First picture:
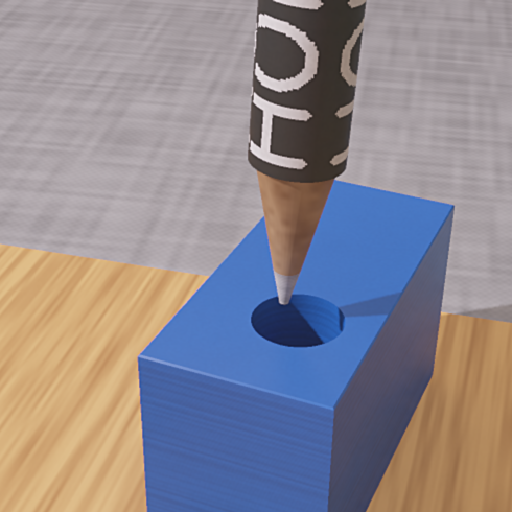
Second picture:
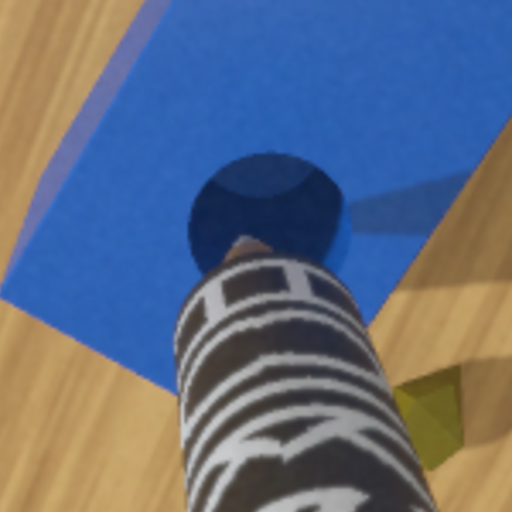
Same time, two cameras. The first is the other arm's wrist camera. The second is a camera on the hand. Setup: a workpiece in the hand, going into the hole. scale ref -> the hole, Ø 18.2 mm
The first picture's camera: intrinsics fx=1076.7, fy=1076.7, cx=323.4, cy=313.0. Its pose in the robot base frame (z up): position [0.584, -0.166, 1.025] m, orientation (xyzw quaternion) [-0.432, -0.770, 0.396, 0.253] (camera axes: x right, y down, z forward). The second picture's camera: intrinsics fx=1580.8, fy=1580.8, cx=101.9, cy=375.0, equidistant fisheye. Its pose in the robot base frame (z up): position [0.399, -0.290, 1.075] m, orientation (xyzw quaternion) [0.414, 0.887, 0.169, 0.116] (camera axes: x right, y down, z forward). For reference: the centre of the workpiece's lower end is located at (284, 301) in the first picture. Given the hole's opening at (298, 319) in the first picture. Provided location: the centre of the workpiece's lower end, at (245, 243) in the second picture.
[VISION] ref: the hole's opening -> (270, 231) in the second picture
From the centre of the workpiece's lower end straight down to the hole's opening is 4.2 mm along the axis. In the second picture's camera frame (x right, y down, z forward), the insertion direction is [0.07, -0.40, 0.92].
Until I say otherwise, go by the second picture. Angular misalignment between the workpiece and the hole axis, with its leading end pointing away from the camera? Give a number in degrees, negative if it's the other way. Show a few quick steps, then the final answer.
If it were straight, the workpiece would be seen about 19° from end-on
It's seen about 18° from end-on
Its back end leans 19 - 18 = 1° closer to the camera, so its leading end points farther from the camera
Final answer: 1

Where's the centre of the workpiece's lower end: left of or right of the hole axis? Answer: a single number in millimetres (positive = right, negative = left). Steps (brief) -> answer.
Leading end at (245, 243), hole at (270, 231)
Gap along the axis ≈ 4.2 mm
Pushed straight in, it lands at (244, 230)
Its miss has a component of 25.4 px left
Scale that way ≈ 9.08 px/mm
Offset = 25.4 / 9.08 = 2.8 mm
Final answer: -2.8
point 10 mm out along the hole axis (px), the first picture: (299, 275)
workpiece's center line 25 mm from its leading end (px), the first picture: (295, 182)
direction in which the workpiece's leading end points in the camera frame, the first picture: [-0.10, 0.84, 0.54]
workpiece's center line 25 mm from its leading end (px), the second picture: (265, 325)
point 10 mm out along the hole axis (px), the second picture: (273, 261)
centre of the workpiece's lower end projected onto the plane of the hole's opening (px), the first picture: (283, 320)

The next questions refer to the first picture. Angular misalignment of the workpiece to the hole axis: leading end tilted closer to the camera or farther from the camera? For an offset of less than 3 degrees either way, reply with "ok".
ok

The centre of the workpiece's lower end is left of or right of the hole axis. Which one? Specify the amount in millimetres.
2.8 mm left
